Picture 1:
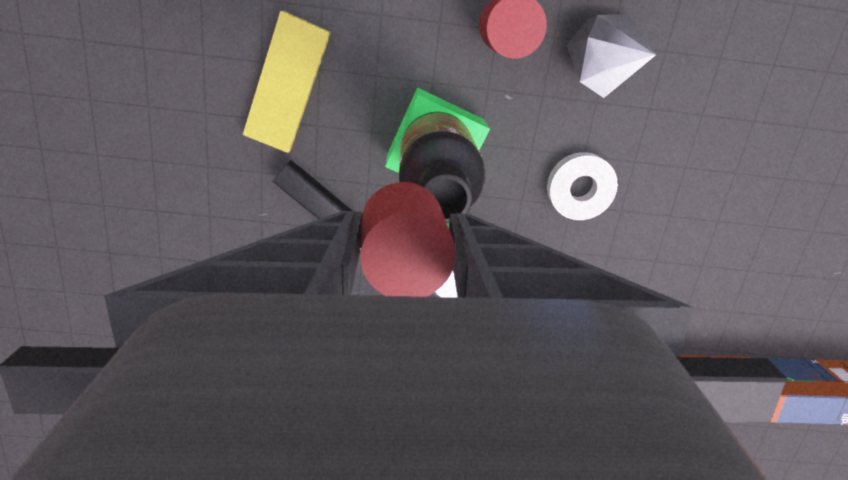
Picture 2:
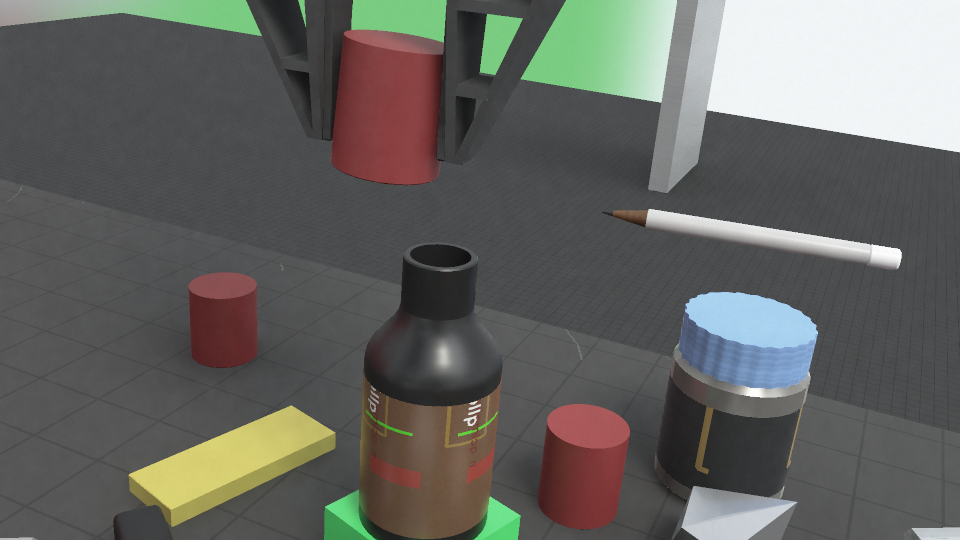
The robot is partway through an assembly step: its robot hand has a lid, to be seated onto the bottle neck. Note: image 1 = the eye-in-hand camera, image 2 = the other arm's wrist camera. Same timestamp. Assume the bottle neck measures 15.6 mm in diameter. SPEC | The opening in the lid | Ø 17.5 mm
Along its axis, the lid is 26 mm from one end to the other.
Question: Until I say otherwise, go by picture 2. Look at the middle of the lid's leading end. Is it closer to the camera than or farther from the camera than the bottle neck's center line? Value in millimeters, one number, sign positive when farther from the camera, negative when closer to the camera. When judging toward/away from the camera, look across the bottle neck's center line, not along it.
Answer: +4.3

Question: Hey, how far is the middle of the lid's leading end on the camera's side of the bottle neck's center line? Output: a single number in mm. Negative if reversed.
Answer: -4.3

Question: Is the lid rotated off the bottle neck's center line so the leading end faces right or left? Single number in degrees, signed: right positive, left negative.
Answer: -5

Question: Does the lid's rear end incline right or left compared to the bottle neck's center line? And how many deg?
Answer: 5 degrees right

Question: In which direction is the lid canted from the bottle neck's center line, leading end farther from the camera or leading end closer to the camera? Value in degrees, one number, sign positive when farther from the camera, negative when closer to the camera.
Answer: 0

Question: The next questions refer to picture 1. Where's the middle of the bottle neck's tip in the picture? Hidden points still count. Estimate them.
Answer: [446, 199]

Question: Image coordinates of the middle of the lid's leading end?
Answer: [402, 220]

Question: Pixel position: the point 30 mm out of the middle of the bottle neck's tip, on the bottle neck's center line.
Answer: [453, 238]

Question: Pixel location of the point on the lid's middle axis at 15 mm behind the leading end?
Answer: [405, 240]

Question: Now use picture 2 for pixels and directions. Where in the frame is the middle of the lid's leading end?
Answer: [385, 168]

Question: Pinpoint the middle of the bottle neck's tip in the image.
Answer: [440, 255]

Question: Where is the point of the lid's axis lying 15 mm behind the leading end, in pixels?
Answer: [394, 95]

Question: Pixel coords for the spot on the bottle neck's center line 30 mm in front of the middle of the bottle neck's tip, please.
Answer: [450, 112]

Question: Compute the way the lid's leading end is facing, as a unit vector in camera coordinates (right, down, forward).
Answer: [-0.16, 0.92, 0.37]

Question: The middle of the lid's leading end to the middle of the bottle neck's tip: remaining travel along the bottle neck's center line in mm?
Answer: 16.7 mm

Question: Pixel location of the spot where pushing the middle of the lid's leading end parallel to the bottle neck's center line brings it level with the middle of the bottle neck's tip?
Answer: [381, 244]

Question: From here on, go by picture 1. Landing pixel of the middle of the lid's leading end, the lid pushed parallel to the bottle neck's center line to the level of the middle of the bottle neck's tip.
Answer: [403, 200]

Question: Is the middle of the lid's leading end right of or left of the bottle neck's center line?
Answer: left
